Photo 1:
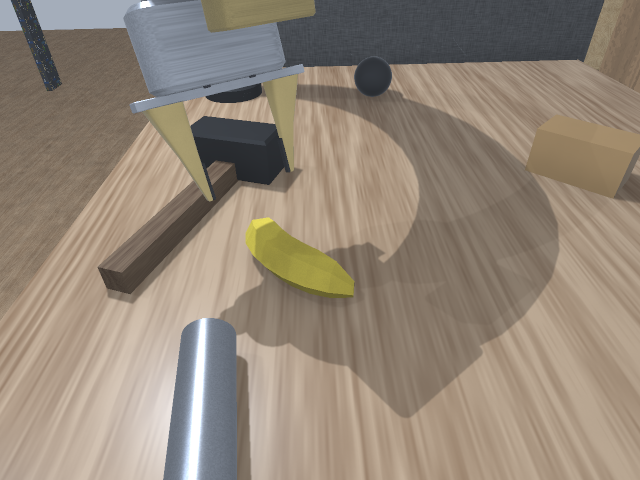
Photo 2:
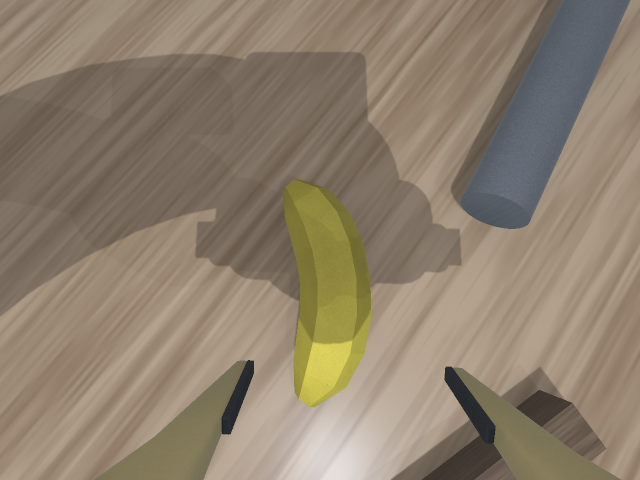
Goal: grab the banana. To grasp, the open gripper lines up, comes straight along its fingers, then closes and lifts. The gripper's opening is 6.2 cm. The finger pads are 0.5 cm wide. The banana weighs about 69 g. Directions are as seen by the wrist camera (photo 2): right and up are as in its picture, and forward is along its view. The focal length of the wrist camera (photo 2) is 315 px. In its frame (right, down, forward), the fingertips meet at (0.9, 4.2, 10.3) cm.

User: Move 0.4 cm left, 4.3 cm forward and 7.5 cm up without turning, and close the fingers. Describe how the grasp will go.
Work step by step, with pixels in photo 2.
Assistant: Open fingertips: (266, 168) and (399, 171)
Their height above the table: 3.9 cm
Way in: clear.
Between the pads: nothing. They close 2.3 cm to the side of it.
Answer: The fingers miss it, and close on air.
